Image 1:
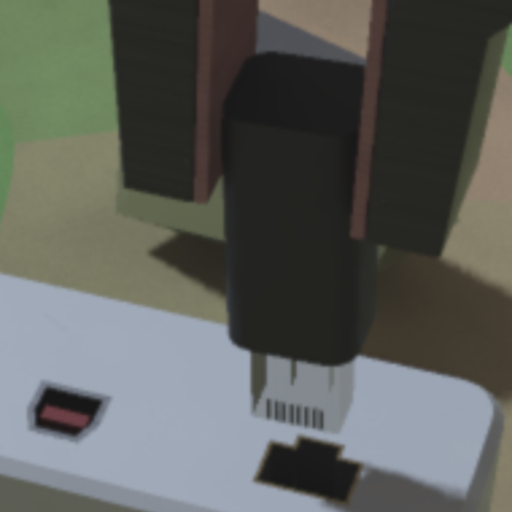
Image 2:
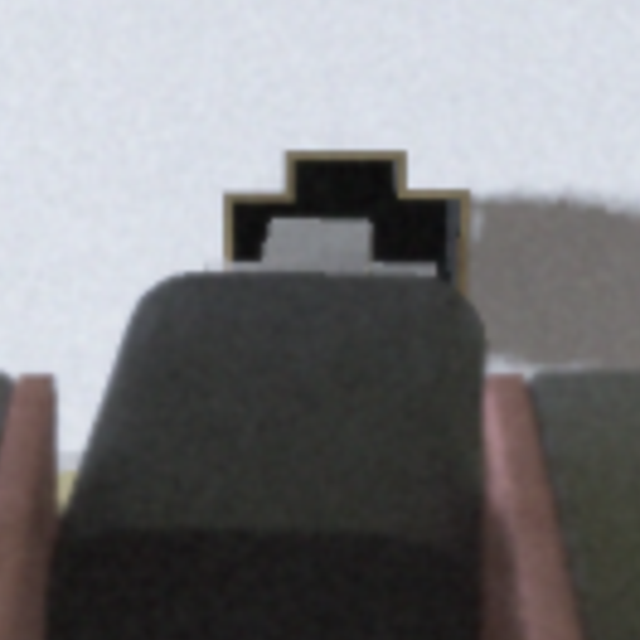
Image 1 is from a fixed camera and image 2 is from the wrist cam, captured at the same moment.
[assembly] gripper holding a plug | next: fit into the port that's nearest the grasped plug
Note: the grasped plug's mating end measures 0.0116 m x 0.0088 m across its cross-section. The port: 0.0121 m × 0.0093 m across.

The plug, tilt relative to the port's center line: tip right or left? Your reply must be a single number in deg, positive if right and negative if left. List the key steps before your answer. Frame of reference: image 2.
Tip at [321, 324]
30 mm back along its center line: [288, 517]
If it were straight, that would be at [329, 520]
The difference has a component of 41.0 px left
At about 23.19 px/mm, that's 41.0 / 23.19 = 1.8 mm
Its rear end leans asin(1.8 / 30) = 3° that way, so its tip points right
Answer: 3
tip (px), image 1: [302, 409]
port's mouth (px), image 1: [308, 472]
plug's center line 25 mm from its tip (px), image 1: [302, 264]
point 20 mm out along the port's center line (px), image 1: [317, 366]
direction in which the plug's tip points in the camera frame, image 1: [0.11, 0.69, 0.72]
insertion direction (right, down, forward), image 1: [0.06, 0.67, 0.74]
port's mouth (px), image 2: [345, 264]
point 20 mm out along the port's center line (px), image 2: [353, 374]
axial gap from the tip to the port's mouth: 11.5 mm
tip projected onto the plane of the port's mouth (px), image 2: [318, 263]
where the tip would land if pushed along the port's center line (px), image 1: [298, 469]
